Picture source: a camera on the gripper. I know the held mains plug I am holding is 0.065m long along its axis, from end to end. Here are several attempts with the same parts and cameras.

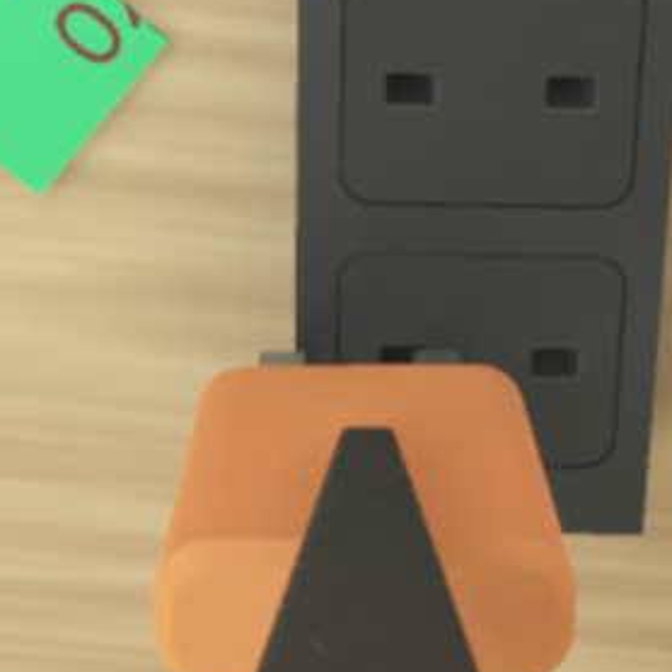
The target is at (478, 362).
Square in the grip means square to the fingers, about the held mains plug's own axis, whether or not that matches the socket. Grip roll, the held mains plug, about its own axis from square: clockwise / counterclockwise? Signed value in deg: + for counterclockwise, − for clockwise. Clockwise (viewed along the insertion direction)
0

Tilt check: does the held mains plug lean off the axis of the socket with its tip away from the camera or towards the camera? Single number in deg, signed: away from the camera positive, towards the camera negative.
0

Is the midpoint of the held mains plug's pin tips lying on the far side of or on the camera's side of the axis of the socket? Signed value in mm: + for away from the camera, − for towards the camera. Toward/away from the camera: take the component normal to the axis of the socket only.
-2.2

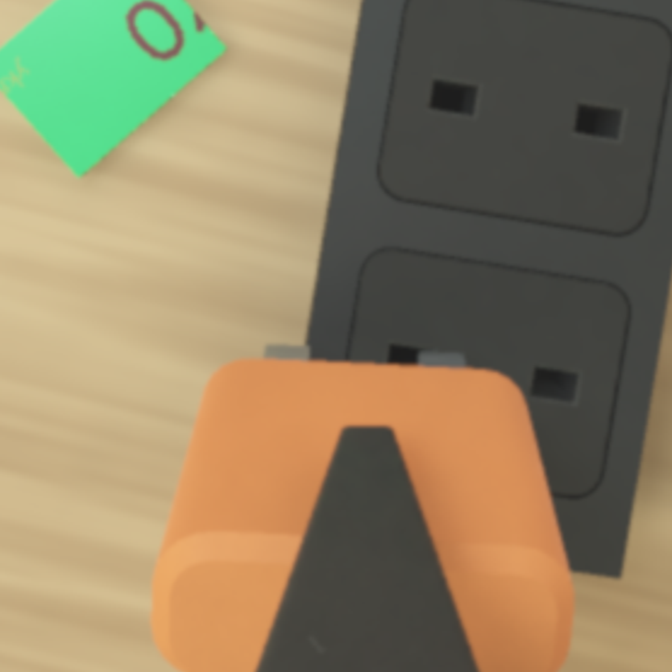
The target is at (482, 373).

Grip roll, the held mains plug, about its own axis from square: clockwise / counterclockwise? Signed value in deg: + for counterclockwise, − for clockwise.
-3

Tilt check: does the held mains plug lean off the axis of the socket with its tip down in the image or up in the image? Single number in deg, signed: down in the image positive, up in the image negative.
-14

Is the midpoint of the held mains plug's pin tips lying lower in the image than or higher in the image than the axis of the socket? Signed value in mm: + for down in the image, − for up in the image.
-3.3

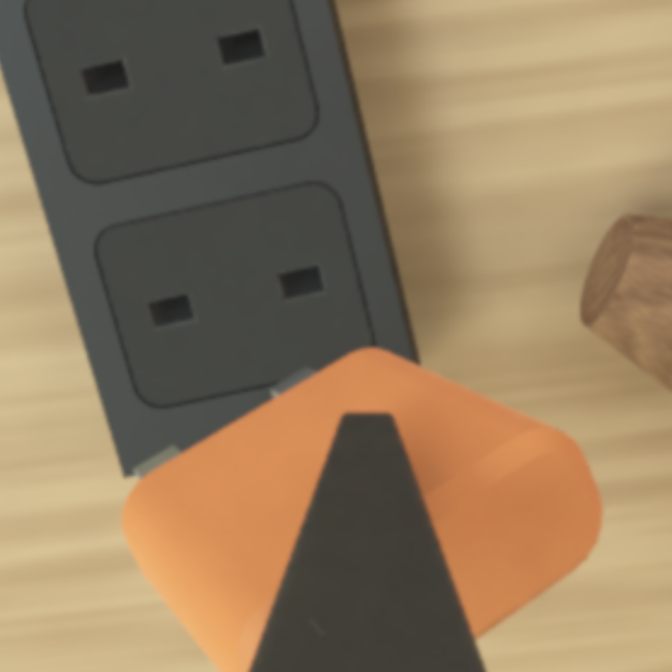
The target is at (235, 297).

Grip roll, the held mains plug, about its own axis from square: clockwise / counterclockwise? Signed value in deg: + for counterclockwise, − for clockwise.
20

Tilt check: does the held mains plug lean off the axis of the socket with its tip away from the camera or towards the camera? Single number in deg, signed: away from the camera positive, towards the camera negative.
16

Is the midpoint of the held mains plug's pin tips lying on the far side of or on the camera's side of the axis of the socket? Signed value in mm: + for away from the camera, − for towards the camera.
6.5

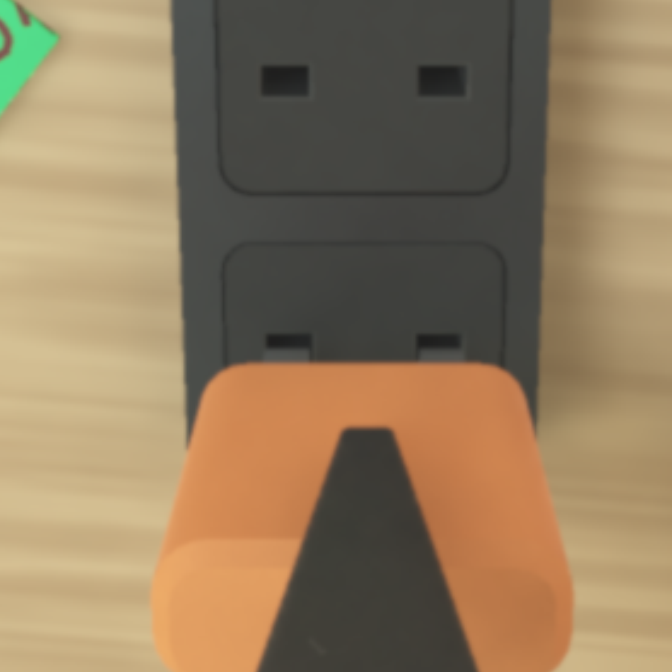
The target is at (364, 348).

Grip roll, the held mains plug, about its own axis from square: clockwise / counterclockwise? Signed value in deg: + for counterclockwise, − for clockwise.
0

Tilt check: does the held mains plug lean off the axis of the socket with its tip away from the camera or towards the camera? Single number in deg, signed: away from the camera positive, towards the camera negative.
0

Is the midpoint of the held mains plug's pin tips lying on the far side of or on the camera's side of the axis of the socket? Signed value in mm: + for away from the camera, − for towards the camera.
0.0

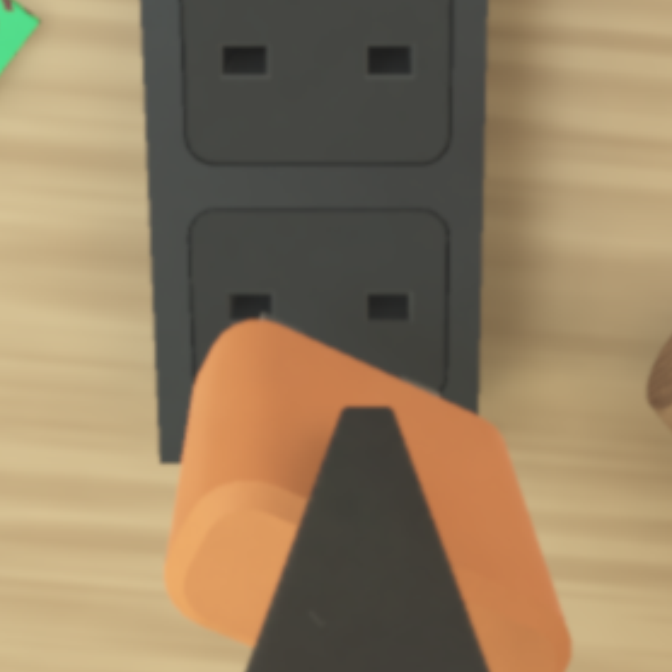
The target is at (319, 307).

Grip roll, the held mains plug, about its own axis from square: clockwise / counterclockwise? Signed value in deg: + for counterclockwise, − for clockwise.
-27

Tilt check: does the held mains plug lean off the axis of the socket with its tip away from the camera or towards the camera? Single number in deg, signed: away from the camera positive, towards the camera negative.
1

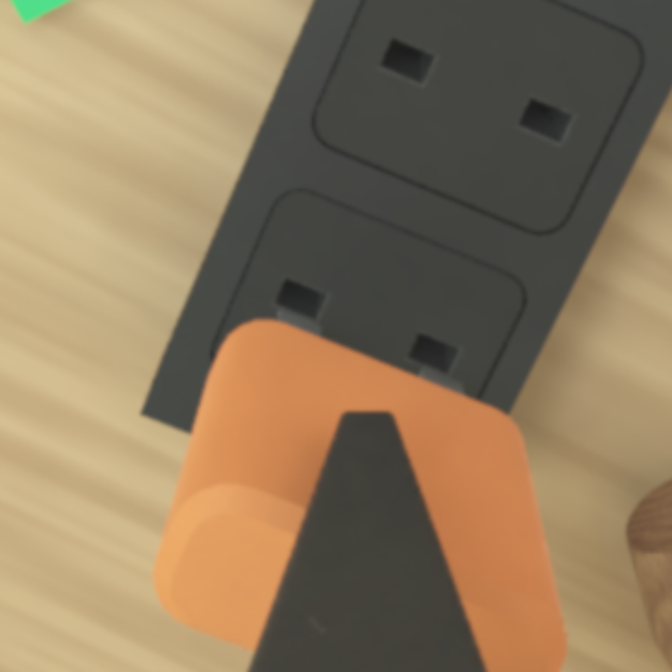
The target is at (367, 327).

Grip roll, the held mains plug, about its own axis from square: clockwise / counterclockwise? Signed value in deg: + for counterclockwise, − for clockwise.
-23

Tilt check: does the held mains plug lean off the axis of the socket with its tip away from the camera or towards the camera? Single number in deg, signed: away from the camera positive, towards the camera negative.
0

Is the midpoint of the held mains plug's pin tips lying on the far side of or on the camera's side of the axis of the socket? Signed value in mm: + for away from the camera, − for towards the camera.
0.0

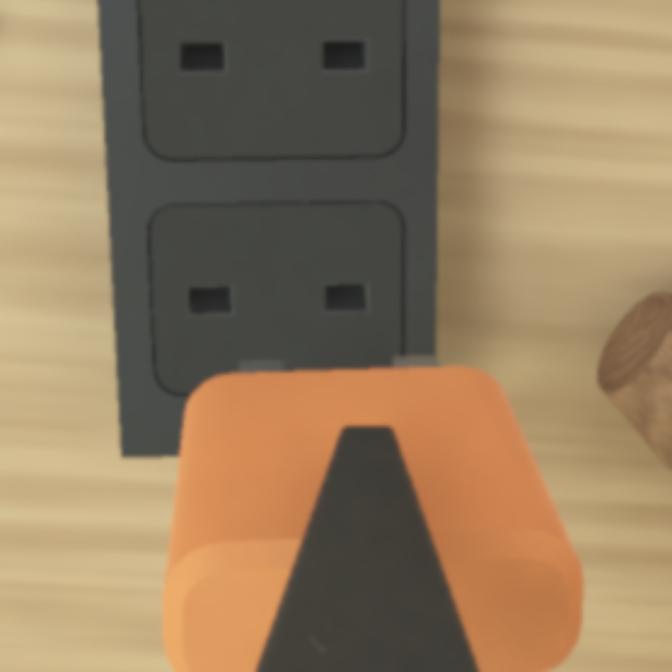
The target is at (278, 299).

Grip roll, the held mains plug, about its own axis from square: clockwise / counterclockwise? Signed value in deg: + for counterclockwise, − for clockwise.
0

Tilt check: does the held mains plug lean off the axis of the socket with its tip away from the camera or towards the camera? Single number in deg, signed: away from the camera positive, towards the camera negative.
1

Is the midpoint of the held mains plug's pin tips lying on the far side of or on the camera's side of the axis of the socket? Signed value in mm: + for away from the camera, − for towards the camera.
1.1
